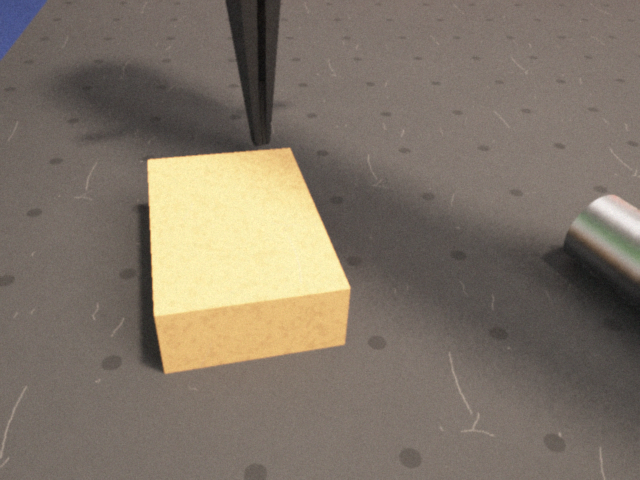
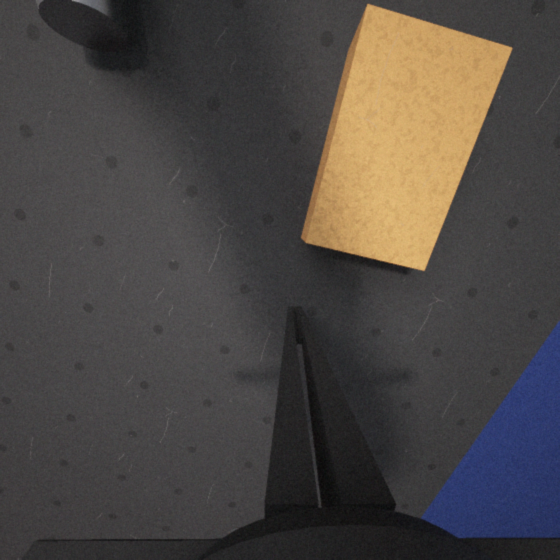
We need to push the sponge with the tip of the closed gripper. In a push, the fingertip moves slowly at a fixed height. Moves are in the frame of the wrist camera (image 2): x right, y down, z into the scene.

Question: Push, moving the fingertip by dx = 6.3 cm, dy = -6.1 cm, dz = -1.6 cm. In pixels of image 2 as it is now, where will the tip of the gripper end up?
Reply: [402, 210]

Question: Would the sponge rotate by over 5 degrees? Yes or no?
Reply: Yes

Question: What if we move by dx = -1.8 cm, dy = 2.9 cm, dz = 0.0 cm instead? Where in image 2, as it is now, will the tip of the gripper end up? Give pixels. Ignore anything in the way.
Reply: [268, 352]
